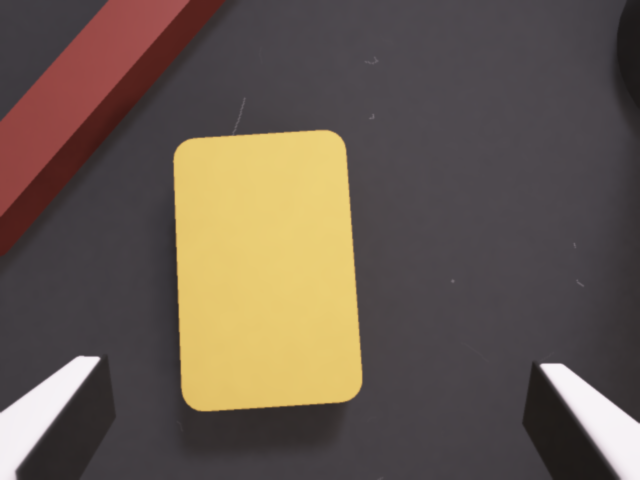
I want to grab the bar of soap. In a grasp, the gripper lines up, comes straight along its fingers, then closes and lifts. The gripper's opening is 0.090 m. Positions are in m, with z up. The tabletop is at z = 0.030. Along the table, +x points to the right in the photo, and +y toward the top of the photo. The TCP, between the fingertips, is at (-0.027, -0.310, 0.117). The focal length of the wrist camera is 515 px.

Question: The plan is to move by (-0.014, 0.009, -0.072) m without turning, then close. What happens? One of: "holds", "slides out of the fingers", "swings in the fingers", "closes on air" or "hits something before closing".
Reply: holds

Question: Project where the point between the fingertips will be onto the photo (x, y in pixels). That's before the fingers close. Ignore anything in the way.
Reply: (280, 326)

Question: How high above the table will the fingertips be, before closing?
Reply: 0.015 m

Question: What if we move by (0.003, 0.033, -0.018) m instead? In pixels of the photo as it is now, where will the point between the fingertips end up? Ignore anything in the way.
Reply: (329, 244)

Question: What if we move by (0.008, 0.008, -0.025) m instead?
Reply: (347, 343)
